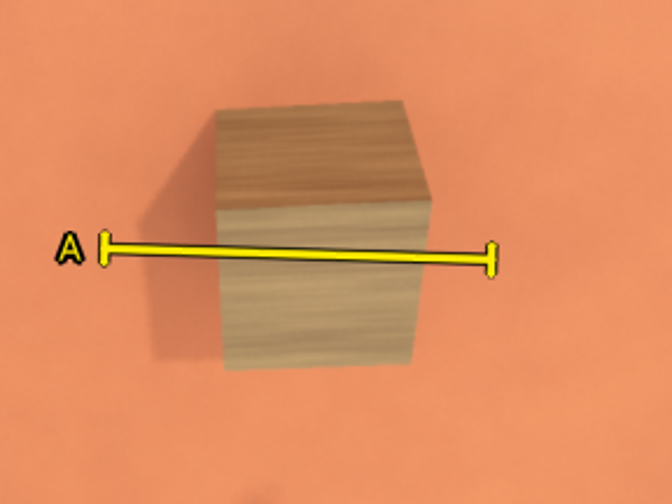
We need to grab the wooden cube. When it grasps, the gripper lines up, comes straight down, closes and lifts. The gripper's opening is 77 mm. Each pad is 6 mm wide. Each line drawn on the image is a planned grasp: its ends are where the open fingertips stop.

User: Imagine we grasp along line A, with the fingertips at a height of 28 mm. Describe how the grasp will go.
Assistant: It's held firmly, and lifts cleanly.
